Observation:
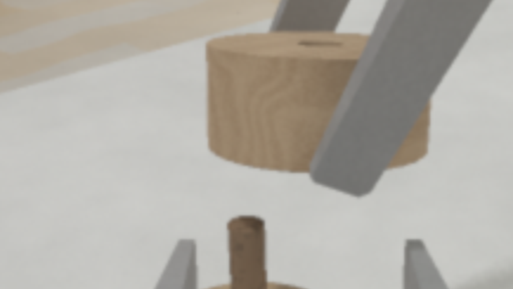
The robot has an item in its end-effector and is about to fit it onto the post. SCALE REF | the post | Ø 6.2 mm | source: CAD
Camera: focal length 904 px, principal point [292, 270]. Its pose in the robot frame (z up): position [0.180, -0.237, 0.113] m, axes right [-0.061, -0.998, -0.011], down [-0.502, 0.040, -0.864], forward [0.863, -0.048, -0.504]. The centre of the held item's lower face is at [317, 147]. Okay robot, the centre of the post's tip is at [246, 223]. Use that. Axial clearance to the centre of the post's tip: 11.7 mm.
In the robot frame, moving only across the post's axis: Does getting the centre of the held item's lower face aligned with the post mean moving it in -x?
Yes
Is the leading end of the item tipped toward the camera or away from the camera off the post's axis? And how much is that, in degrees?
Toward, 10°
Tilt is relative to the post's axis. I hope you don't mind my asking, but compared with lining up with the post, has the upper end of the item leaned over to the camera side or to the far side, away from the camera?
Far side
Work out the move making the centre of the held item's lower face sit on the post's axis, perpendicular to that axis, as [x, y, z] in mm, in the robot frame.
[-2.9, 11.9, 0.0]
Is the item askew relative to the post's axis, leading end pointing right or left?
Left
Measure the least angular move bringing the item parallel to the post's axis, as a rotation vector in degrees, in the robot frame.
[-2, -10, 0]
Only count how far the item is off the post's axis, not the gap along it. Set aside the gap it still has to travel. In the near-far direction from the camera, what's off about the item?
It's too far from the camera.
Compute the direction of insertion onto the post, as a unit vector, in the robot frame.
[0.00, 0.00, -1.00]
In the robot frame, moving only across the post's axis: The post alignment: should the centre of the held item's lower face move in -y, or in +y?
+y
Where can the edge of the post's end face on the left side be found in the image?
[227, 224]
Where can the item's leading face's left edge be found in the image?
[208, 145]
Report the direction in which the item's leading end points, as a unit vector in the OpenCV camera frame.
[-0.02, 0.94, 0.35]
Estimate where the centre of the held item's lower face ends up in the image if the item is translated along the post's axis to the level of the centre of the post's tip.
[317, 213]
